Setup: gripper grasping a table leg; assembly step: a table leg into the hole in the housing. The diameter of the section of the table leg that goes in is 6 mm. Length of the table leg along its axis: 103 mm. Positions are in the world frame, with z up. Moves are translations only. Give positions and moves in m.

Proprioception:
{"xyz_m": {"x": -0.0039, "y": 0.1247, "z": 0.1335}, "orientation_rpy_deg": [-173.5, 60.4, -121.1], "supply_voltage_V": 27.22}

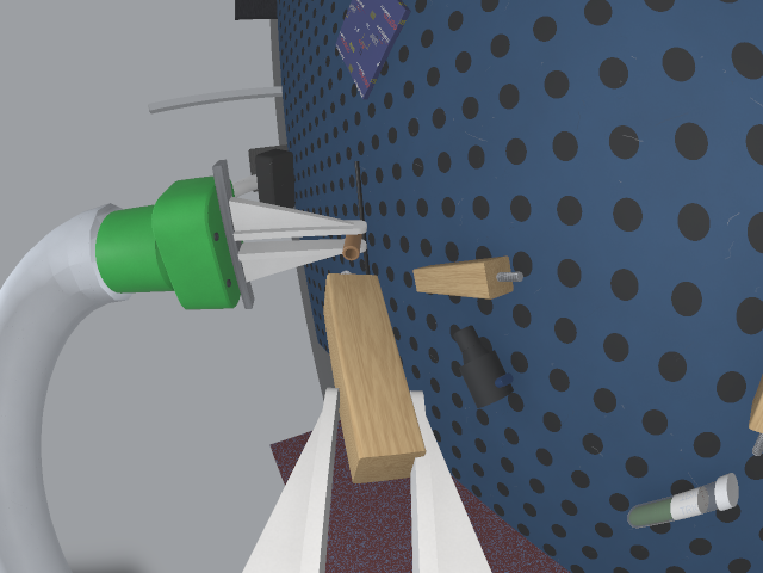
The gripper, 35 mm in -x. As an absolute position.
{"x": -0.0389, "y": 0.1247, "z": 0.1335}
